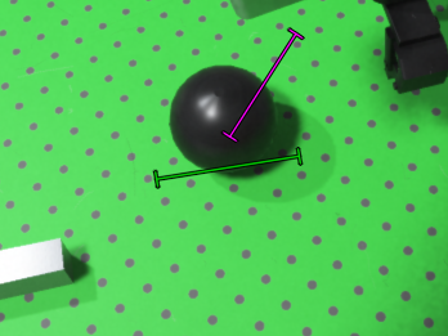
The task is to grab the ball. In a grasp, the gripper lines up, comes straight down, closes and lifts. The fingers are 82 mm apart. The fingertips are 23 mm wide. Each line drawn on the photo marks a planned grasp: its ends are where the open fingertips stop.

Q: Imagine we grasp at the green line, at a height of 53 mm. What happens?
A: The fingers miss it, and close on air.
